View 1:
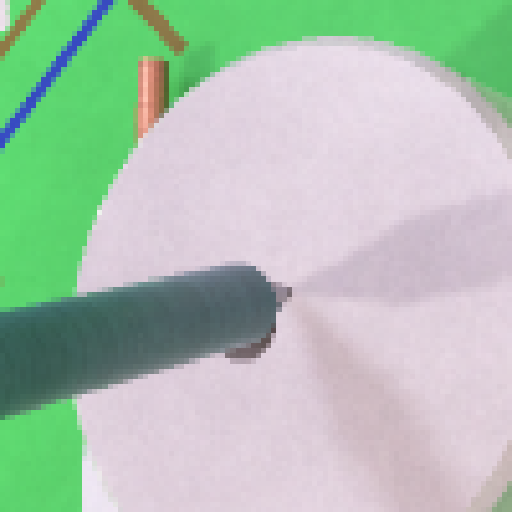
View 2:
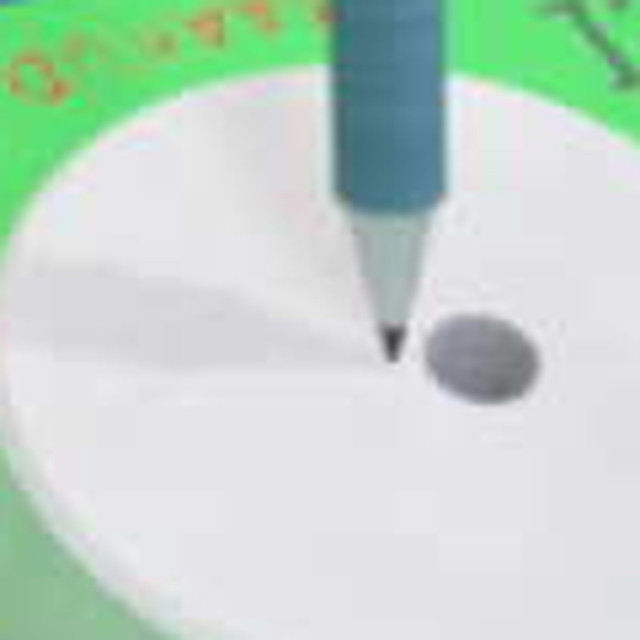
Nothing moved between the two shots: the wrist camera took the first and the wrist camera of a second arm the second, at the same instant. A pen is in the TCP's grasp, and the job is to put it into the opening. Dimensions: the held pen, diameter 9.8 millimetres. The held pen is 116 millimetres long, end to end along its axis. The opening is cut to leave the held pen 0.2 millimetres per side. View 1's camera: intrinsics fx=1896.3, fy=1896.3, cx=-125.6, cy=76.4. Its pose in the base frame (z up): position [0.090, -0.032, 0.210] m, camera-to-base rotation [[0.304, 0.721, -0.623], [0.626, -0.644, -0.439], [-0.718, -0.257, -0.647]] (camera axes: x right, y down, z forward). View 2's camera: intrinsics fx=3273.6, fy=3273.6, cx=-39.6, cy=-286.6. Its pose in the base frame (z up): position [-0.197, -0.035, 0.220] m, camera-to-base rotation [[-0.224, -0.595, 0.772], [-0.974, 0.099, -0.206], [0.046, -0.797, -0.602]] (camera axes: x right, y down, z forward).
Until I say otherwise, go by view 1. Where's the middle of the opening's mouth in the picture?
(244, 322)

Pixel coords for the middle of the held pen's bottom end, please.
(288, 291)

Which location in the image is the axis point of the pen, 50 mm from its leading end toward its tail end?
(109, 336)

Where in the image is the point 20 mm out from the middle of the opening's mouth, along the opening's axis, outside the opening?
(146, 293)

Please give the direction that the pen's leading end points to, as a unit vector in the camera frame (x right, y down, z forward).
[0.55, 0.00, 0.83]

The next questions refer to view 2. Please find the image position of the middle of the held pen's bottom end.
(393, 361)

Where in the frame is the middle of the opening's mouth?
(480, 358)

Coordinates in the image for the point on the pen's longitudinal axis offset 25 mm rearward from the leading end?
(388, 89)

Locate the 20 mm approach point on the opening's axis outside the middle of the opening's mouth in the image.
(515, 191)

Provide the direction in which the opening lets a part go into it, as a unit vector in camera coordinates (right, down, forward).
[-0.05, 0.80, 0.60]

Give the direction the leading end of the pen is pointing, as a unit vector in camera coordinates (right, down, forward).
[0.06, 0.95, 0.30]

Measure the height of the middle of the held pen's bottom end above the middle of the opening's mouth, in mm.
0.3 mm

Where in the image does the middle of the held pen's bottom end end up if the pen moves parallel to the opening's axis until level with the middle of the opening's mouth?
(392, 363)

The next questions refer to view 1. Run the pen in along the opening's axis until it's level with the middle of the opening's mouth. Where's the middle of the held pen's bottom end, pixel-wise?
(289, 291)

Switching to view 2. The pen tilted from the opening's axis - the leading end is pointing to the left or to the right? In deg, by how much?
Right, 10 deg

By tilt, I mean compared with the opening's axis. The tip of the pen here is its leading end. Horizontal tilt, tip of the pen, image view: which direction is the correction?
Left

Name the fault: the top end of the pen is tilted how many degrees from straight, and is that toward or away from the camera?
18 degrees away from the camera

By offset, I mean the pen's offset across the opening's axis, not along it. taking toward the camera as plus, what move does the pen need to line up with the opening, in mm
-2.8 mm

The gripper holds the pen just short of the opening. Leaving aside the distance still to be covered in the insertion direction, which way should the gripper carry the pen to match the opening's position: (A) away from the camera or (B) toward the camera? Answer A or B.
A

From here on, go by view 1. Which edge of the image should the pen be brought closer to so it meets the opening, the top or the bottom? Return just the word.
bottom

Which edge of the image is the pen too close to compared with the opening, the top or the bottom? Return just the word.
top

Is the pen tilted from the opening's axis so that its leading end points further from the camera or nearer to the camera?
Further

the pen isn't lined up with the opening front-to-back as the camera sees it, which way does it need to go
back, away from the camera
